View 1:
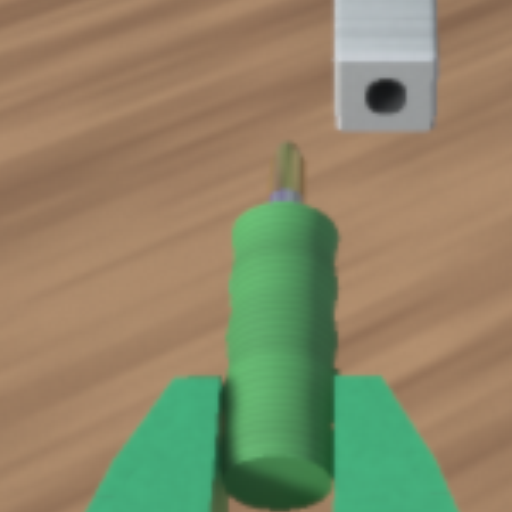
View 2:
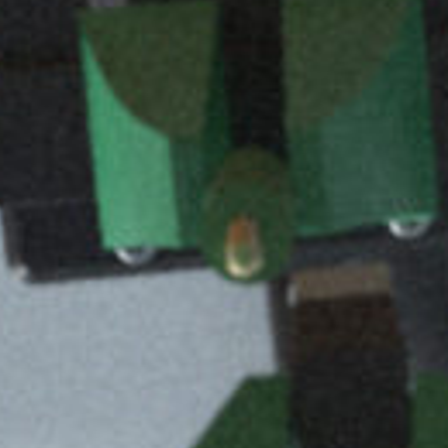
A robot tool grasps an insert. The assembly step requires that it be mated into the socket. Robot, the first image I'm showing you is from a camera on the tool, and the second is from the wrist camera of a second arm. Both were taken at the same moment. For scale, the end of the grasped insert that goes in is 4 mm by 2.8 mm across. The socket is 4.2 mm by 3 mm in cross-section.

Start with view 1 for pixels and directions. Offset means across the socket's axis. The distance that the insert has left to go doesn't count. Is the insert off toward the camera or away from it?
away
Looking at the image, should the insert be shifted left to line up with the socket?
No
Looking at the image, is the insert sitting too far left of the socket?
Yes
